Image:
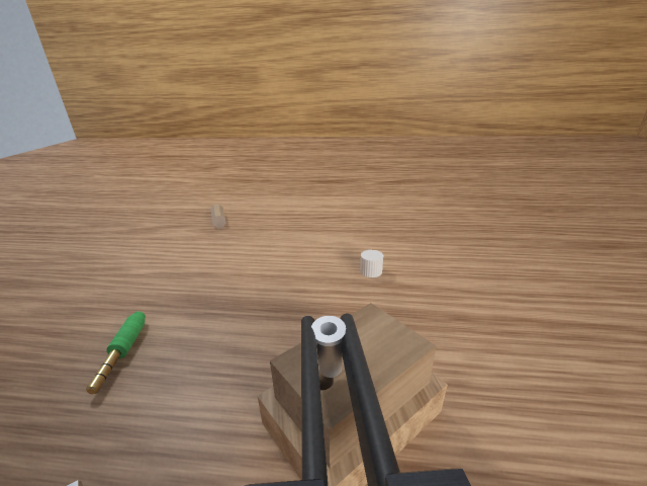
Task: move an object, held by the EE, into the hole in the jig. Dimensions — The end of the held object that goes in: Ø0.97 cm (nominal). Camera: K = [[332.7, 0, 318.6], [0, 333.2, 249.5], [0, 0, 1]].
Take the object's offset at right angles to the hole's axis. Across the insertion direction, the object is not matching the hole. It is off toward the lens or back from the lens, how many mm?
Back from the lens, 1.0 mm.
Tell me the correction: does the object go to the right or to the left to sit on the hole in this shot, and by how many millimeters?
To the left, 3.7 millimeters
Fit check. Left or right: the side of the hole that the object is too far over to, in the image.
Right
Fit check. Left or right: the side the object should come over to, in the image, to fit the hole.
Left
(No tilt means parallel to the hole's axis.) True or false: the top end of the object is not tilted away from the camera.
True
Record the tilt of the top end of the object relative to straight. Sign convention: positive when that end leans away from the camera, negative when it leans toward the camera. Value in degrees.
-6°
